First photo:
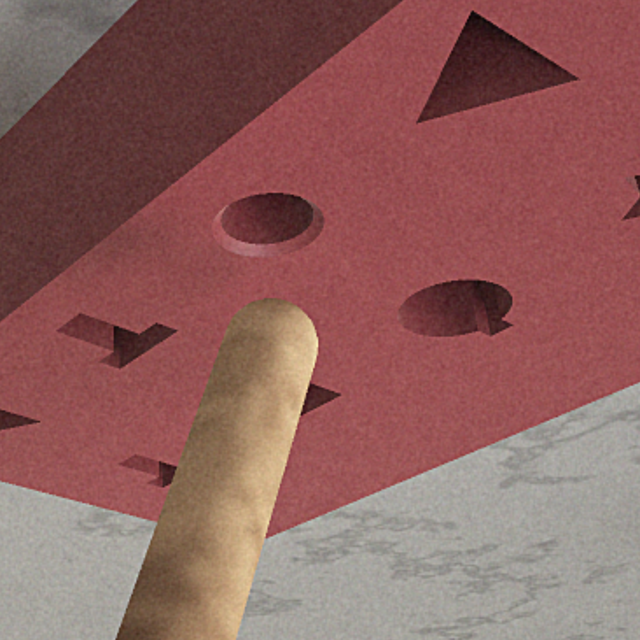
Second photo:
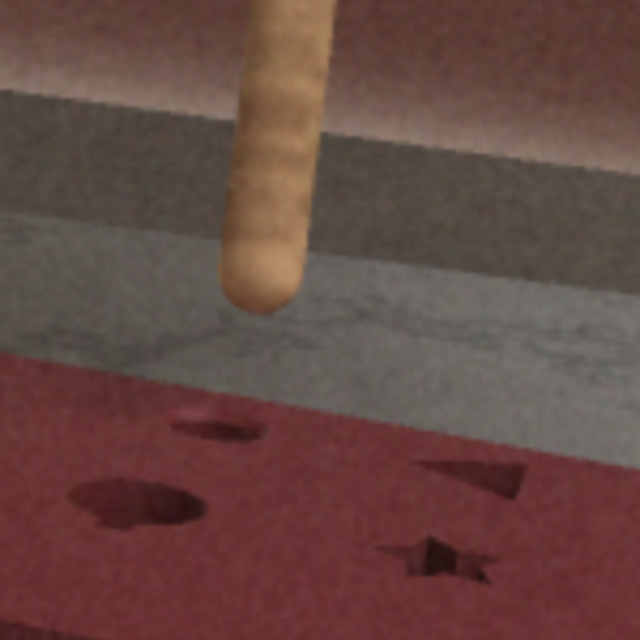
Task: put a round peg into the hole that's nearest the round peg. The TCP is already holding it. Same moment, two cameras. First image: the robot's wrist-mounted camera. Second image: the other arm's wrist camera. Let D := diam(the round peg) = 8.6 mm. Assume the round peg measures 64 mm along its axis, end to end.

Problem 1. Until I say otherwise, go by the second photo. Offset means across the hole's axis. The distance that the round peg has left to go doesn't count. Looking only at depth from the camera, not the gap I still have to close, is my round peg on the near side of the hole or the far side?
It's on the far side.
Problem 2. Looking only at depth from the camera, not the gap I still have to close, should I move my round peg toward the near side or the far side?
Toward the near side.
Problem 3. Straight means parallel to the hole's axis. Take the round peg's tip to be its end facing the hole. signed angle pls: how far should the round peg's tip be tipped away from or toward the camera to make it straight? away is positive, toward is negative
+21°
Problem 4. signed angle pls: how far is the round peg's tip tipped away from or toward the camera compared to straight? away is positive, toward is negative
-21°
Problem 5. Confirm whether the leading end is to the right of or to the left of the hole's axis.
Right
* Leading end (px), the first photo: (281, 311)
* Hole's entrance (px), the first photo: (267, 226)
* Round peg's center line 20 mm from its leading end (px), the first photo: (225, 486)
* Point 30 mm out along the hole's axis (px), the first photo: (293, 507)
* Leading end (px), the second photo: (255, 313)
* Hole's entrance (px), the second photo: (214, 424)
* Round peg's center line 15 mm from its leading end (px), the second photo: (273, 166)
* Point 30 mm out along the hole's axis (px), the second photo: (250, 130)
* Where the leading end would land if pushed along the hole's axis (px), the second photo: (241, 424)
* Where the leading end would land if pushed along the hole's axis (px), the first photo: (271, 209)
